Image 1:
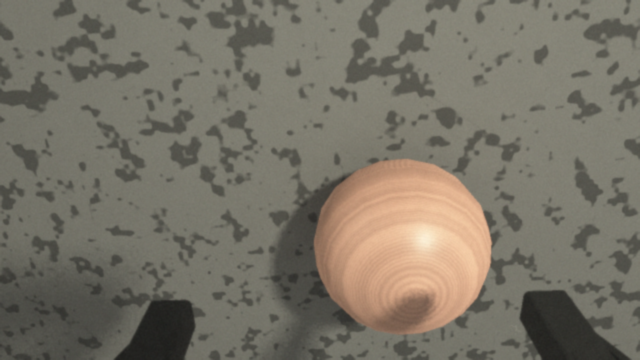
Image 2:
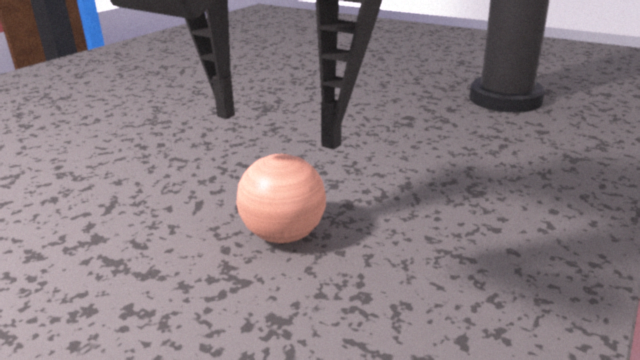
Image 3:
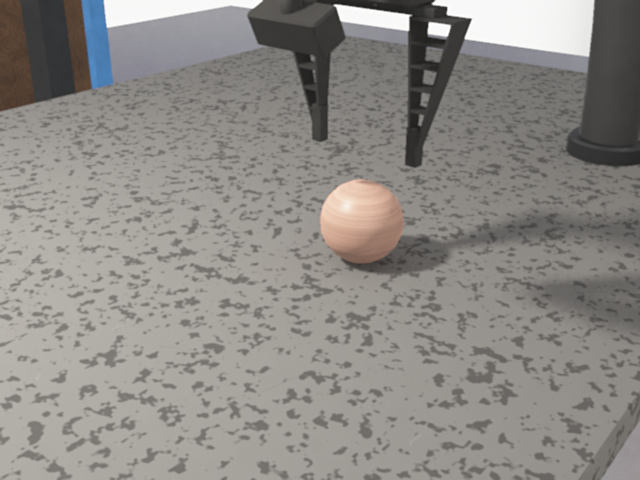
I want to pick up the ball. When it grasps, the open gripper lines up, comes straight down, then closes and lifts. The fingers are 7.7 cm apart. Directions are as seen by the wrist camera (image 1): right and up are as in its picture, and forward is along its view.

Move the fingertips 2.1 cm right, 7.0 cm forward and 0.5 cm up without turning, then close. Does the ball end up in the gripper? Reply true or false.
true

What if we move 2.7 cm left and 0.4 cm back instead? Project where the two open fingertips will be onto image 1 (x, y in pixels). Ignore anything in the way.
(72, 318) and (410, 310)

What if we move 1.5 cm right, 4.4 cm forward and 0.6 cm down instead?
(273, 292) and (508, 286)

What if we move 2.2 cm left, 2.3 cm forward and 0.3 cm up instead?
(136, 280) and (406, 273)

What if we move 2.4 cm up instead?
(194, 211) and (520, 201)

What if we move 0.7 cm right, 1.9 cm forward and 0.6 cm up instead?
(236, 273) and (516, 266)

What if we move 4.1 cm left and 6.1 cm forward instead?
(127, 266) and (337, 261)
